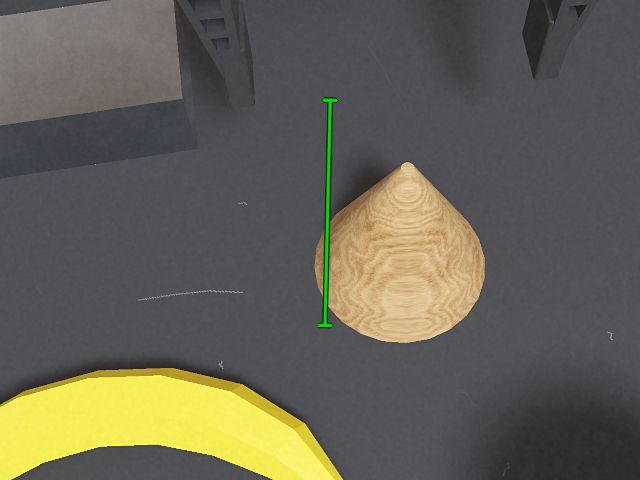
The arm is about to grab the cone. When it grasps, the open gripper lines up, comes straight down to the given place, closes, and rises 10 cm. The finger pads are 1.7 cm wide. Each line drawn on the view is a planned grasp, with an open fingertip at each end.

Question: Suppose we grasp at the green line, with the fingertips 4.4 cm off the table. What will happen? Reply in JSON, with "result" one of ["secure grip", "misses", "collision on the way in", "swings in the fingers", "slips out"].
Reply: {"result": "misses"}
